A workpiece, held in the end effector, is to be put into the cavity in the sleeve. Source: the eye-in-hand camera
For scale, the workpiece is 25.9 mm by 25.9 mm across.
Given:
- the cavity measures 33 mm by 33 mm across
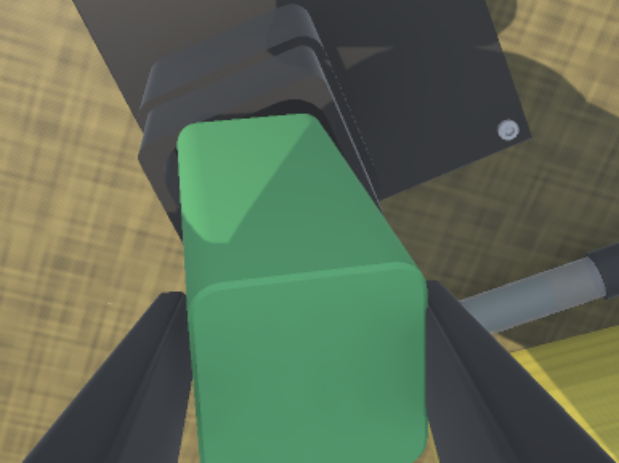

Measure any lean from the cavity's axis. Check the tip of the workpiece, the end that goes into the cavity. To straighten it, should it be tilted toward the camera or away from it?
Toward the camera
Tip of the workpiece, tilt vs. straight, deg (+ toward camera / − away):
-5°
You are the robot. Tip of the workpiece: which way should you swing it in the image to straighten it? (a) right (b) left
a
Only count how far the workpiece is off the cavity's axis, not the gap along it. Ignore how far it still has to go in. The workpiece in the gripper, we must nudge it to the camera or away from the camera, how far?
Away from the camera, 5.7 mm.
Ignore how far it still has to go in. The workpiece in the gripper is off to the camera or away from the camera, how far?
To the camera, 5.7 mm.
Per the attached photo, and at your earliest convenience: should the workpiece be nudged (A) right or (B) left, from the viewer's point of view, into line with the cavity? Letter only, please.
A
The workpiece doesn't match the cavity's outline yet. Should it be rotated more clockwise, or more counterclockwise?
It should be rotated more counterclockwise.
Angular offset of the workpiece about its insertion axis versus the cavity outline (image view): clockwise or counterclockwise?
clockwise
